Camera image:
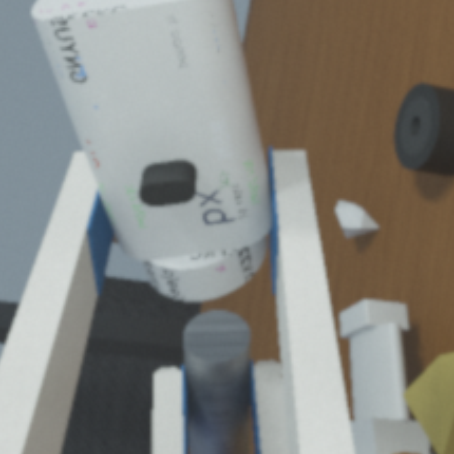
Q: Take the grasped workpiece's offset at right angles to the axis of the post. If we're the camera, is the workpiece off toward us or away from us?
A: toward us

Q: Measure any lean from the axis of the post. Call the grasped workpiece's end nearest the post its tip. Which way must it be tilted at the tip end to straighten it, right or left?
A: left

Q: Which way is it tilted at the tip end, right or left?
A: right

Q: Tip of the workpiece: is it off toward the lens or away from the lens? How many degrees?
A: Away from the lens, 7.3°

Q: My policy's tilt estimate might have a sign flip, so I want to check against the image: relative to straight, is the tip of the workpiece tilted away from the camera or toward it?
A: The tip is tilted away from the camera.

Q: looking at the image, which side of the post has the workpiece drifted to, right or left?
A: left

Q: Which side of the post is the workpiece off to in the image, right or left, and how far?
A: Left, 1.9 mm

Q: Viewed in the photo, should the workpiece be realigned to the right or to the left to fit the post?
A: Right
